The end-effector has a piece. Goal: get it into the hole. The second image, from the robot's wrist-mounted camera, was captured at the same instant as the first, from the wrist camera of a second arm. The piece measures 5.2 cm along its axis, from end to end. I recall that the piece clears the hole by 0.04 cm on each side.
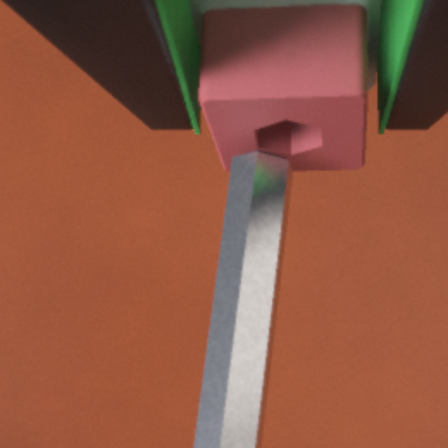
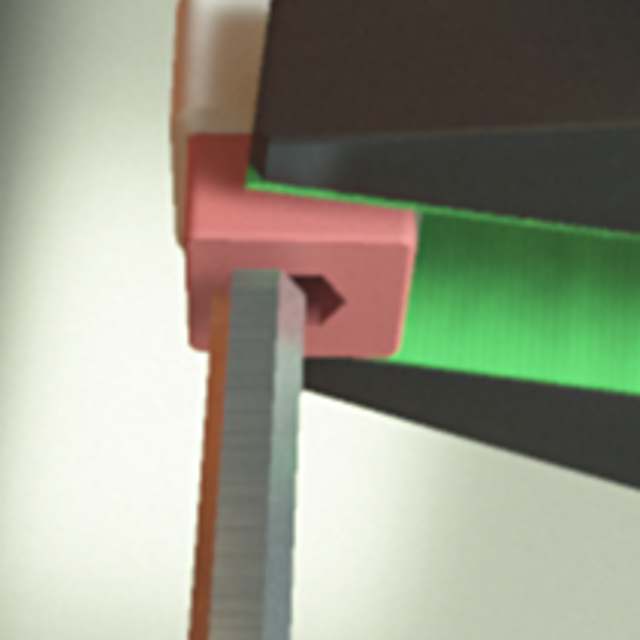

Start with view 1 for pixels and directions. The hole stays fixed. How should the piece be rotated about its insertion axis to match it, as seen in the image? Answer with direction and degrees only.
clockwise 3 degrees
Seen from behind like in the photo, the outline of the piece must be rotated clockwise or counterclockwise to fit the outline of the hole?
clockwise
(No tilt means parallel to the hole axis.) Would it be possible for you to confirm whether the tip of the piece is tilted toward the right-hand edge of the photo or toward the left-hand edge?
It is tilted toward the right-hand edge.
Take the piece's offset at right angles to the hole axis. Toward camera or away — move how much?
3.2 mm toward the camera.
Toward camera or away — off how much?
3.2 mm away from the camera.
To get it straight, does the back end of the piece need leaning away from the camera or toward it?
Toward the camera
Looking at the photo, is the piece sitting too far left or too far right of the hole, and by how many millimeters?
Too far left, 2.7 mm
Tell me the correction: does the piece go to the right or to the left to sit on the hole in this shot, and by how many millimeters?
To the right, 2.7 millimeters
